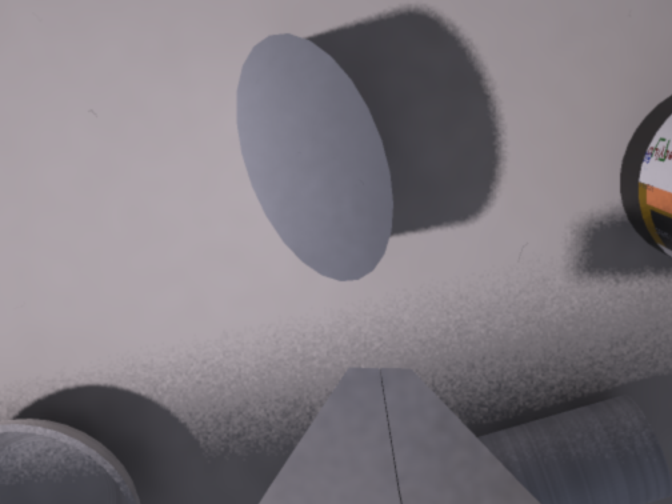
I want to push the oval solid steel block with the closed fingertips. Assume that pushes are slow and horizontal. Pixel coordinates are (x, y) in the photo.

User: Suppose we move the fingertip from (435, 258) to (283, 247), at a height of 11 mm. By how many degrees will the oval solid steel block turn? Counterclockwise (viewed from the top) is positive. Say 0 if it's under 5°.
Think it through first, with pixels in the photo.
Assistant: In the photo, it goes mostly left.
The center of mass is at (318, 154). Projected to the push's height, it's at (319, 150).
The push's line passes below the center of mass.
Pushing left, below the center of mass, turns it clockwise.
Answer: -49
